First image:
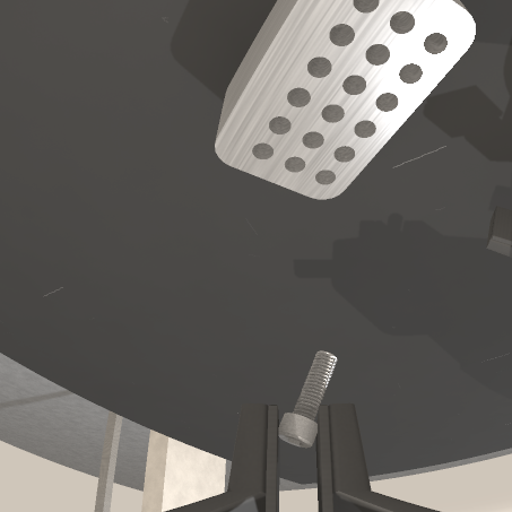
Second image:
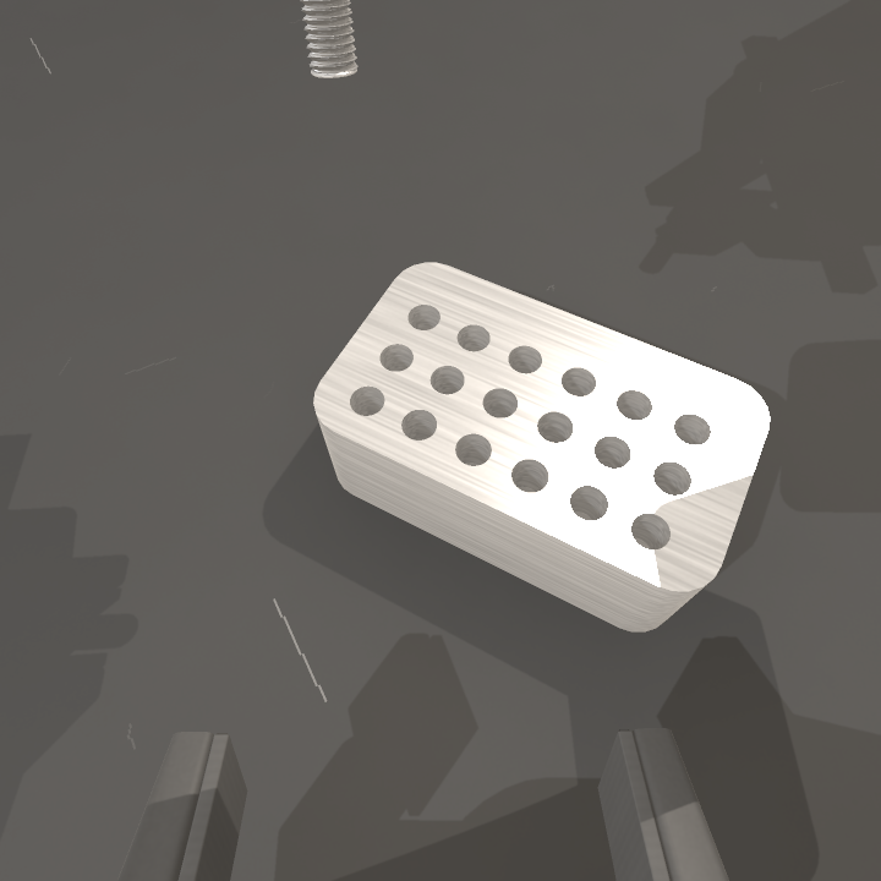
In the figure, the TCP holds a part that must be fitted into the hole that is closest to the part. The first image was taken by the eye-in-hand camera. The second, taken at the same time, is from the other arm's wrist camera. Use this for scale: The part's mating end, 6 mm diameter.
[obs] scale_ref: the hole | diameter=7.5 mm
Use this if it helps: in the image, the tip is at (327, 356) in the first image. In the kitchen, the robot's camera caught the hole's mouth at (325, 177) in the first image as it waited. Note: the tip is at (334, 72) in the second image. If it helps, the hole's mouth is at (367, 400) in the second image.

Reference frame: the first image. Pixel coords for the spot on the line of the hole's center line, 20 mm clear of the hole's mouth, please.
(328, 217)

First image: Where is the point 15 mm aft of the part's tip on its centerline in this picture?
(307, 406)

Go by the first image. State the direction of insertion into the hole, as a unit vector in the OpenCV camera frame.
[-0.02, -0.74, 0.68]

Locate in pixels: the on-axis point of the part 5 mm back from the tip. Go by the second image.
(328, 26)

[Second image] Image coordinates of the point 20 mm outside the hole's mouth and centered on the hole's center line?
(356, 345)

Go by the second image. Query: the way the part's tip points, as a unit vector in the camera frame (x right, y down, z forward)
[0.04, 0.76, 0.65]

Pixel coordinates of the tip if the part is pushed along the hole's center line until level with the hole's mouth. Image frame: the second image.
(383, 389)

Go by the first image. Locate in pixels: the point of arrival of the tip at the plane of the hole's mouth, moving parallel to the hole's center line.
(318, 170)

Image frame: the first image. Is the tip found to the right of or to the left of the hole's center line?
Left

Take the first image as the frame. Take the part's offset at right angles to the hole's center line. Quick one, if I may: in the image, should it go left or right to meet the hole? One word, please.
right

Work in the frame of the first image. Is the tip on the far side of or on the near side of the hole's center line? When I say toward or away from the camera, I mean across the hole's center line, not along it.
Near side

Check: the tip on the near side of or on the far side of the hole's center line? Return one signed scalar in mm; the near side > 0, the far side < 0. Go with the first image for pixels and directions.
4
